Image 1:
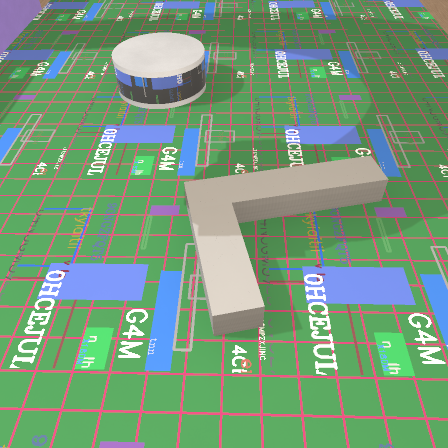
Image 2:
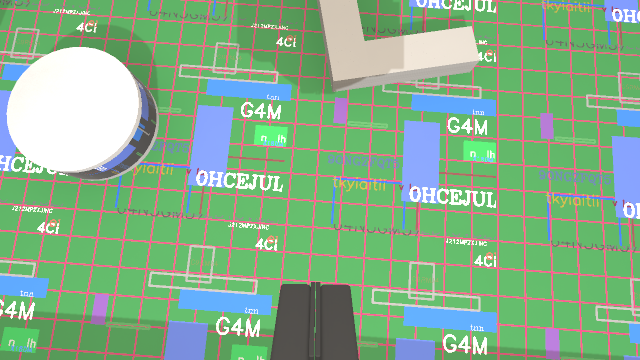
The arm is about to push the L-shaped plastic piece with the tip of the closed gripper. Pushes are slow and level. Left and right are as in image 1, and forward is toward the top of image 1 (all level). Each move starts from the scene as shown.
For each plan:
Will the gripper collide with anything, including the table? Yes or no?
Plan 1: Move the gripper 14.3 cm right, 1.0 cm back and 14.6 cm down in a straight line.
Yes
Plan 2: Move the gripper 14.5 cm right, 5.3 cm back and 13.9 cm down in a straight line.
Yes
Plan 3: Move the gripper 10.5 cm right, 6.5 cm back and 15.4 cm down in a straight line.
Yes
